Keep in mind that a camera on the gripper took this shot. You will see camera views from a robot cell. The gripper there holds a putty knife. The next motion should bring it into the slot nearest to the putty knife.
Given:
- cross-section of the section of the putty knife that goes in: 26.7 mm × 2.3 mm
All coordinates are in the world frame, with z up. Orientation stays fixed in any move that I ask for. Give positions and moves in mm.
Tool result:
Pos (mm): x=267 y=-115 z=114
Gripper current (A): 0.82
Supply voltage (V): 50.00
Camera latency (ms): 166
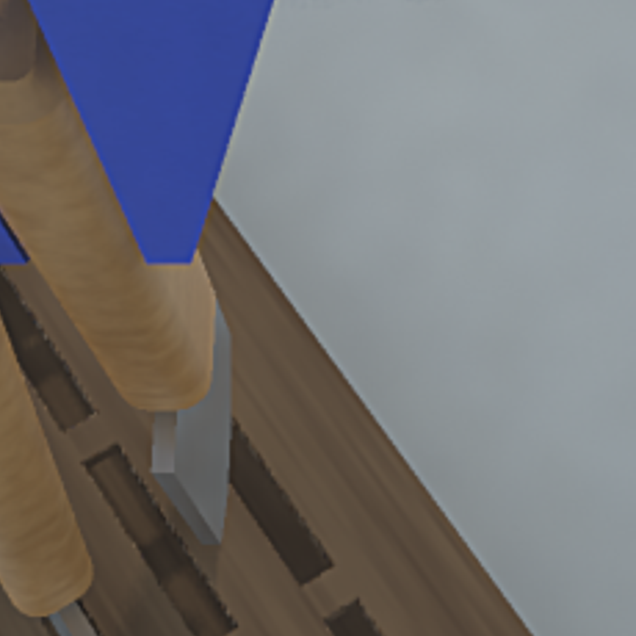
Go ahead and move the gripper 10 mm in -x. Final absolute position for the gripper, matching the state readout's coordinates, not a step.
x=257 y=-115 z=114
